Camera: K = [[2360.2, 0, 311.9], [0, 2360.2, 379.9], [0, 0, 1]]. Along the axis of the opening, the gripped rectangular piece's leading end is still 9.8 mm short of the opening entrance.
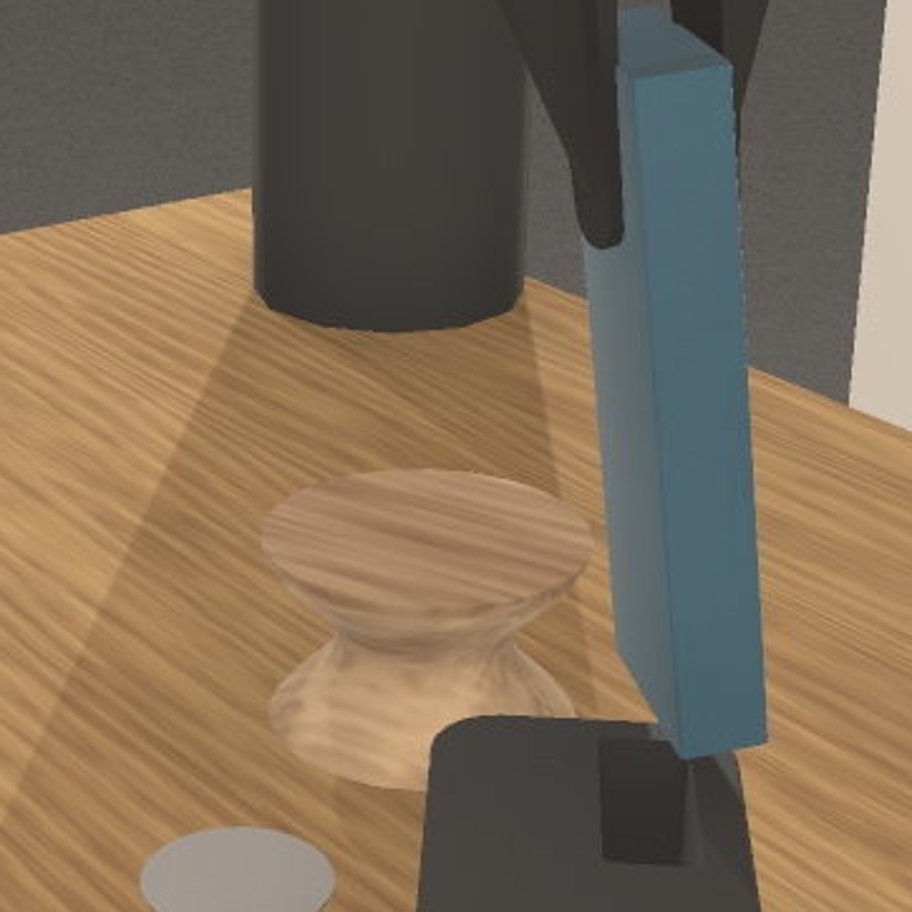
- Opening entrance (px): (648, 799)
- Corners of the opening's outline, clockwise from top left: (597, 736), (689, 741), (704, 867), (602, 862)
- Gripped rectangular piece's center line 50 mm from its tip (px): (667, 384)
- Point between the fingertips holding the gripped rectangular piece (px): (659, 230)
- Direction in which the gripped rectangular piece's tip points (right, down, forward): [0.12, 0.92, 0.38]
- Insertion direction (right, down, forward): [-0.01, 0.93, 0.36]
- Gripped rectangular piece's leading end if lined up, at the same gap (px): (652, 739)
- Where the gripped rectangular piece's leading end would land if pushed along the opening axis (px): (684, 751)
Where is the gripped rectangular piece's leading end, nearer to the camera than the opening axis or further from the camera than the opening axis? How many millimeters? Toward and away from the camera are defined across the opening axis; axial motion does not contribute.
Further, 15 mm
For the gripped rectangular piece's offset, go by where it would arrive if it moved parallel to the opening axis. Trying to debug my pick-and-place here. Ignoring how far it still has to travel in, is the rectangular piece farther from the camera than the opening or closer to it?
Farther
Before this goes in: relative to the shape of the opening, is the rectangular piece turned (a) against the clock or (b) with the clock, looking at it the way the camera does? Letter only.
a
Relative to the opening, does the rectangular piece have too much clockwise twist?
No.
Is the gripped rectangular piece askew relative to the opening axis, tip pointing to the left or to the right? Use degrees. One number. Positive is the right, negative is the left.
7
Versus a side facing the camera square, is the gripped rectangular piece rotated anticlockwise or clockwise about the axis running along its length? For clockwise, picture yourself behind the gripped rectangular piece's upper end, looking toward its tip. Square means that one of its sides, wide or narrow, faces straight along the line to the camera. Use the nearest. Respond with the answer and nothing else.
Anticlockwise
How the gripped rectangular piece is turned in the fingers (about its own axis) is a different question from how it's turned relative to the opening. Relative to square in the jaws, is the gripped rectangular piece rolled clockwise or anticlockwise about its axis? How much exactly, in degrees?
Clockwise, 13°
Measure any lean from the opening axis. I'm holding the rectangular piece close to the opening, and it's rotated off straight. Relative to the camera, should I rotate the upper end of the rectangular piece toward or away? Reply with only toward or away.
away
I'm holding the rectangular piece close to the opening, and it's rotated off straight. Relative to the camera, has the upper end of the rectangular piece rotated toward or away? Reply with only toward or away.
toward
